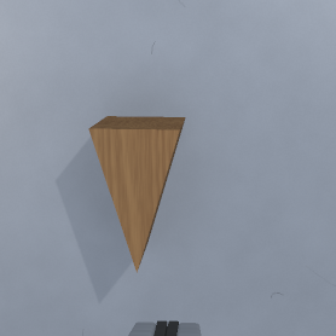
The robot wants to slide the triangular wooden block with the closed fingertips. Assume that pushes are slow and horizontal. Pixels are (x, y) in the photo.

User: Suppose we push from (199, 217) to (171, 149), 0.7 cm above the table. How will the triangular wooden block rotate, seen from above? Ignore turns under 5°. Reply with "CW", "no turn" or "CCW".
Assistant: CCW
